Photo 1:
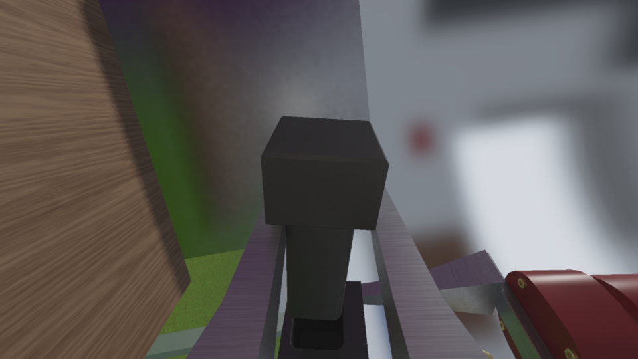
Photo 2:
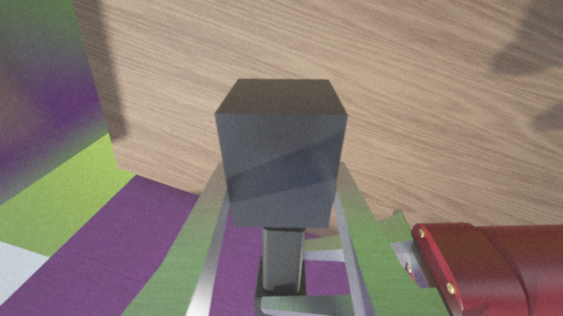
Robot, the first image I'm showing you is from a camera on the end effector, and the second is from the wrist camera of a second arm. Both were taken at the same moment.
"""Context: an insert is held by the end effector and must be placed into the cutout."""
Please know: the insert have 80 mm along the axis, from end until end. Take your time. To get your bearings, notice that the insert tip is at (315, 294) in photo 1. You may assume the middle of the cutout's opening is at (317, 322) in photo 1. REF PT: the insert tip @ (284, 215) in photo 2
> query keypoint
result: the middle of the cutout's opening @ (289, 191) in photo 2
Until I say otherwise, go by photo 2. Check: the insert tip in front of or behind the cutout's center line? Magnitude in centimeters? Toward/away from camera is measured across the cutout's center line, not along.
Behind, 0.1 cm
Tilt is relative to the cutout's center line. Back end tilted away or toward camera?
toward
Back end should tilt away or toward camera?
away
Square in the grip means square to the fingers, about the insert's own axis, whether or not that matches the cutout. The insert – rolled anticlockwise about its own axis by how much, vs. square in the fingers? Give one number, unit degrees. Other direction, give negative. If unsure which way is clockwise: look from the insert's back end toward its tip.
-1
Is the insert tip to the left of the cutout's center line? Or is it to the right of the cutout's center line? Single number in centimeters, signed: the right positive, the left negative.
-0.2
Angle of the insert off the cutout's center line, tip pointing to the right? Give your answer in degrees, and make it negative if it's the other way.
1
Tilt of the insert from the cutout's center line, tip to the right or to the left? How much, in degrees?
Right, 1°
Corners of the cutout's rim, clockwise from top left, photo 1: (296, 298), (342, 299), (343, 349), (289, 348)
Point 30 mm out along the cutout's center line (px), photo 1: (315, 284)
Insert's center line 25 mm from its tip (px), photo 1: (317, 257)
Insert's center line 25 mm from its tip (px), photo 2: (283, 245)
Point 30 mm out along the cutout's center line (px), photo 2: (288, 228)
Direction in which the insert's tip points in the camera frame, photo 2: [0.03, -0.88, -0.48]
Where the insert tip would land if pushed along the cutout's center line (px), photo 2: (284, 190)
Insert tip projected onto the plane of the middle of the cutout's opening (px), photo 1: (316, 317)
